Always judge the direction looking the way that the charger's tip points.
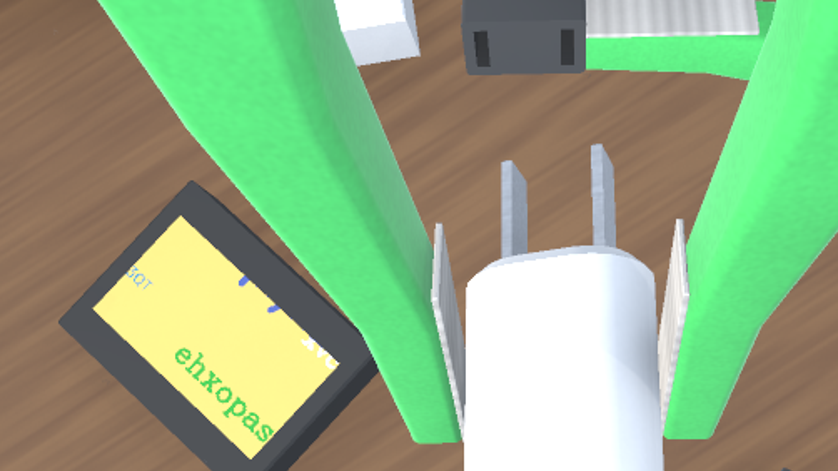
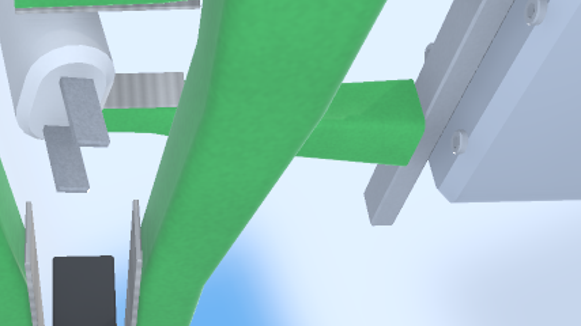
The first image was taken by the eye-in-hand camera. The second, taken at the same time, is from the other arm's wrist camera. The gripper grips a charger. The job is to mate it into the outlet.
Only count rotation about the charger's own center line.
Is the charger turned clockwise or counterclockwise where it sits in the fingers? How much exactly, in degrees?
counterclockwise, 17°
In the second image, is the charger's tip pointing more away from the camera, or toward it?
toward
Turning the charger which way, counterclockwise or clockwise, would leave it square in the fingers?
clockwise
